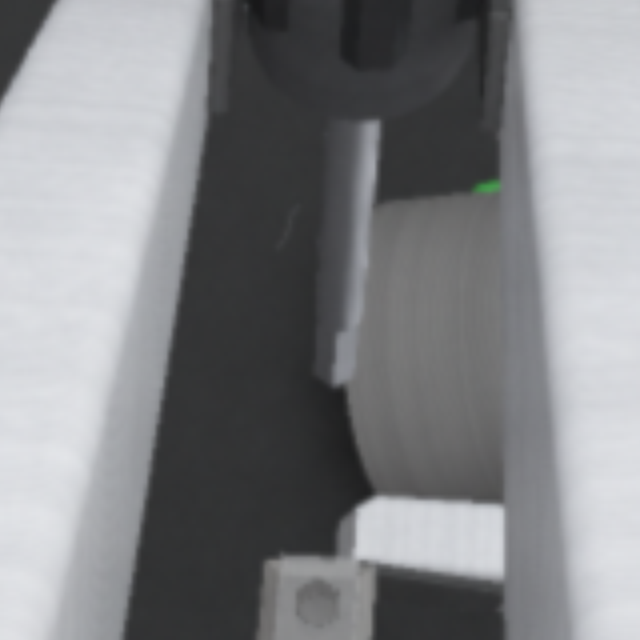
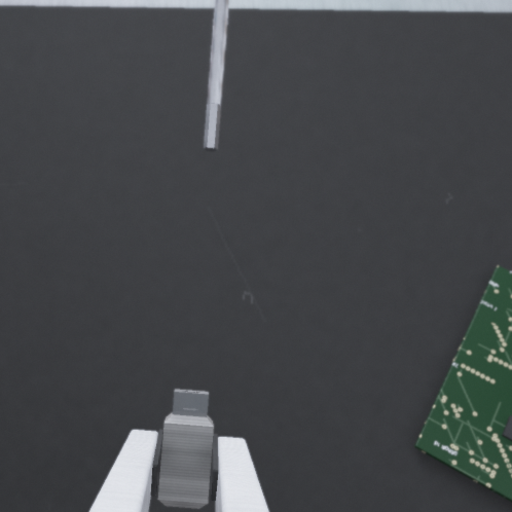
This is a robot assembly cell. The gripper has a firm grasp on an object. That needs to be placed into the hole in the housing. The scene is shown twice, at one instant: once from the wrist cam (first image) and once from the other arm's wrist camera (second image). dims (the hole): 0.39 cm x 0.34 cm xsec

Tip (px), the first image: [334, 365]
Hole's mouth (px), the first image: [317, 602]
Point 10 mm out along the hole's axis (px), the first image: [320, 565]
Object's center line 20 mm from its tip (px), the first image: [343, 246]
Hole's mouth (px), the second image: [191, 391]
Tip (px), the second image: [210, 149]
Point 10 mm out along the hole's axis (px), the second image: [195, 345]
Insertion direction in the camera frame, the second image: [-0.08, 1.00, -0.05]
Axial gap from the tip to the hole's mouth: 53.6 mm
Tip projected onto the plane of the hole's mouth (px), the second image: [191, 391]
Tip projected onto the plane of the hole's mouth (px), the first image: [317, 602]

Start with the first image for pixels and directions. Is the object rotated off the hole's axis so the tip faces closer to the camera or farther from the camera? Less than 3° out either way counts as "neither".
neither

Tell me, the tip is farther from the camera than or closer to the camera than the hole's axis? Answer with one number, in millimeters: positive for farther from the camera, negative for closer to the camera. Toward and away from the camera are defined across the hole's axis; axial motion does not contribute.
0.0

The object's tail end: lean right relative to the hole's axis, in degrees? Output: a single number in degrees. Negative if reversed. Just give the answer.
0
